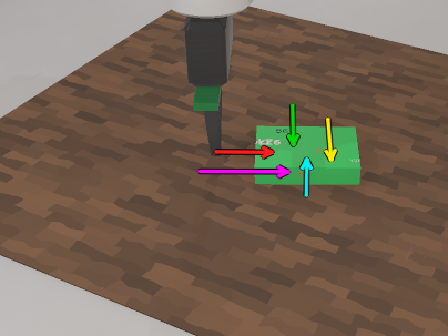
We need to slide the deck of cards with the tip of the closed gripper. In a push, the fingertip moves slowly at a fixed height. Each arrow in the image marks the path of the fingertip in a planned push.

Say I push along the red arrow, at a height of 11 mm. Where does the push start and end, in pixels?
From (216, 151) to (272, 152)

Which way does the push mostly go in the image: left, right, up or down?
right

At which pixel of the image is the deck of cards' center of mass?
(306, 154)

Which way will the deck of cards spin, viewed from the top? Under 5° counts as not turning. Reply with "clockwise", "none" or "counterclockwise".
none
